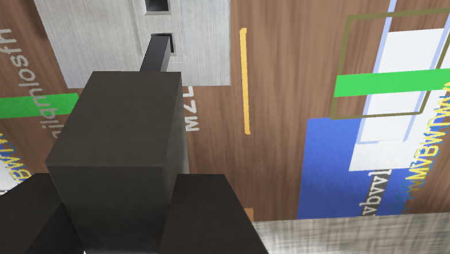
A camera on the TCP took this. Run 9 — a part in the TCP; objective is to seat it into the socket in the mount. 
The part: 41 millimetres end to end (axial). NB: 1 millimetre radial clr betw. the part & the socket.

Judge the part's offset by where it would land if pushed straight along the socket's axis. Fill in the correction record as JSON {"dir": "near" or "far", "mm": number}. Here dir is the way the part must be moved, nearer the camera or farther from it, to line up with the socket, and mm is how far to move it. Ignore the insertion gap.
{"dir": "far", "mm": 1.4}
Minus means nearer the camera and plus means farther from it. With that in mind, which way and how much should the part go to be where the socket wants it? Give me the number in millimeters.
+1.4 mm
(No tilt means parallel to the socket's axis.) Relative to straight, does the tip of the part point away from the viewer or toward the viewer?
away
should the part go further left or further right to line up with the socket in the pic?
further left
